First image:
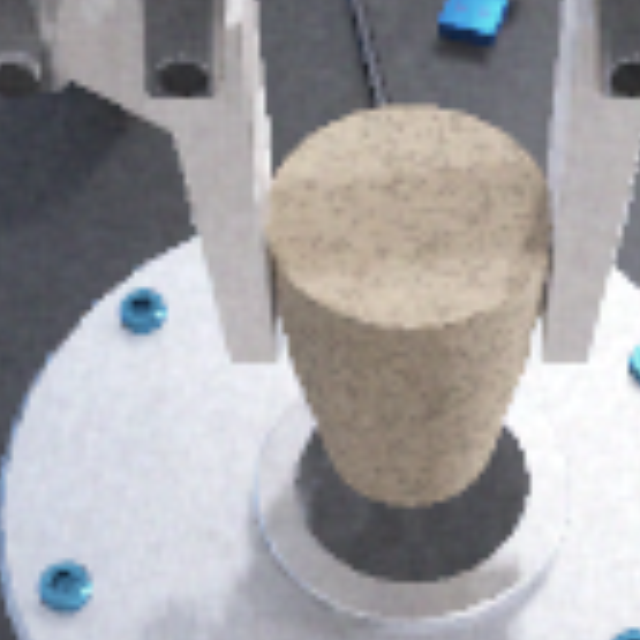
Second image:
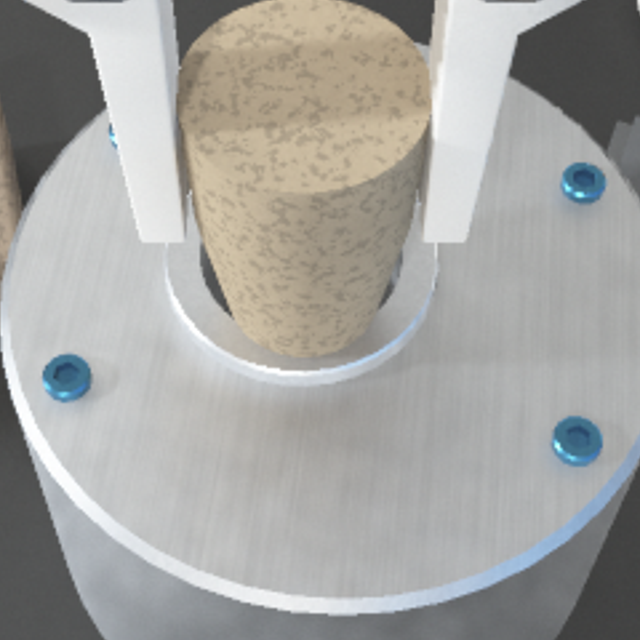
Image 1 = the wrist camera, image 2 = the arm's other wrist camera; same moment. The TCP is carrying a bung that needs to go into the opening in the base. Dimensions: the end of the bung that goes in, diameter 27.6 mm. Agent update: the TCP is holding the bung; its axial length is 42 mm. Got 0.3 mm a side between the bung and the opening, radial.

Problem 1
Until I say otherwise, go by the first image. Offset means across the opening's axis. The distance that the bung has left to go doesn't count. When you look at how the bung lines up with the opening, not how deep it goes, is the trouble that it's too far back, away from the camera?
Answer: Yes
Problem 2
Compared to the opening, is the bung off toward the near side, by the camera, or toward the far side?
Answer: Toward the far side, 6.6 mm.
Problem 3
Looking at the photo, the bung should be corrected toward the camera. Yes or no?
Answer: Yes
